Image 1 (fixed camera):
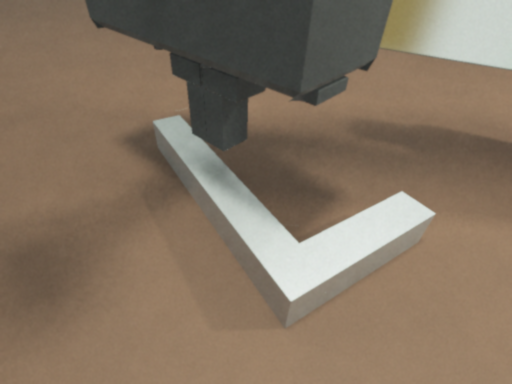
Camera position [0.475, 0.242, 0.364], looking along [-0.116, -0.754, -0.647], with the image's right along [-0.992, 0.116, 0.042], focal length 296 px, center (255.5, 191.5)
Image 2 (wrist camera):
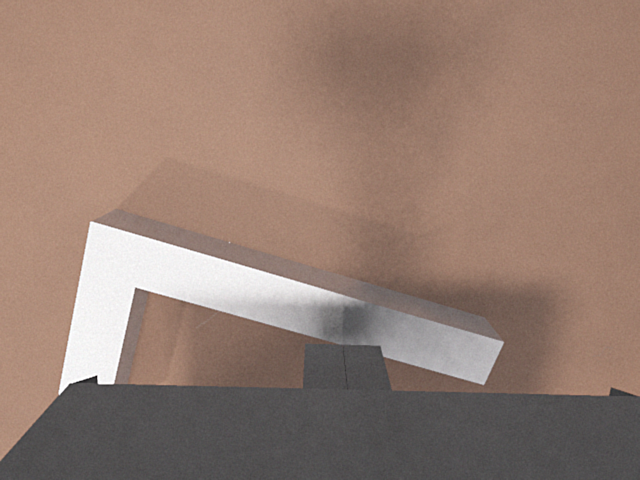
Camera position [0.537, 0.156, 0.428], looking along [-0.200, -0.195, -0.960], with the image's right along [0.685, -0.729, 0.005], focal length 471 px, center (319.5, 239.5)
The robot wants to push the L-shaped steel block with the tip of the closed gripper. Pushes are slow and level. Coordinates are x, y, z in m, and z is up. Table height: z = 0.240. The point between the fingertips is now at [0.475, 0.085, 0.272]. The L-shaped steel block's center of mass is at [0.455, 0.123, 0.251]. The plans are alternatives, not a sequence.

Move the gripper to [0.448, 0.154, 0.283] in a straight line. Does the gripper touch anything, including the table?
No

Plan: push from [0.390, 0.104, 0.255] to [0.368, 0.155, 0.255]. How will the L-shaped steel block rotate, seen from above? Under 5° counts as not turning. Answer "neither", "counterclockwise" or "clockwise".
clockwise

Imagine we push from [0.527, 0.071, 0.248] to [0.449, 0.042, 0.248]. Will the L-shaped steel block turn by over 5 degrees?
Yes

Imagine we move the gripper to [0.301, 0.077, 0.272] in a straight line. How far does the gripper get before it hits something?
All the way

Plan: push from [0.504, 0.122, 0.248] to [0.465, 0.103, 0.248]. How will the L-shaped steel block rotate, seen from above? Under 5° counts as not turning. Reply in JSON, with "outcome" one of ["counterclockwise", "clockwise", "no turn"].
{"outcome": "clockwise"}
